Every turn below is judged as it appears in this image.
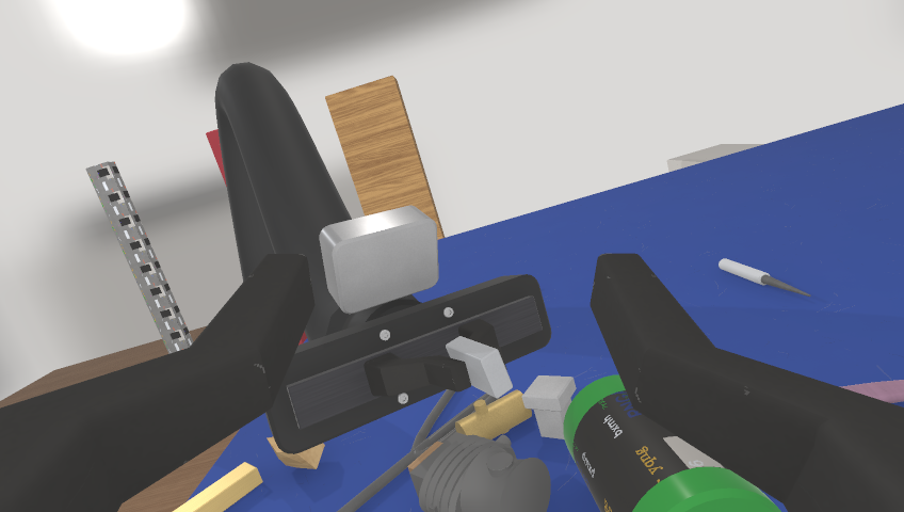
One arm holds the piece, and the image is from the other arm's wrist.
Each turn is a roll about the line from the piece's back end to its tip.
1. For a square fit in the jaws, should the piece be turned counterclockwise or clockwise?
clockwise
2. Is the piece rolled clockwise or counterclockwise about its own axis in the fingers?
counterclockwise
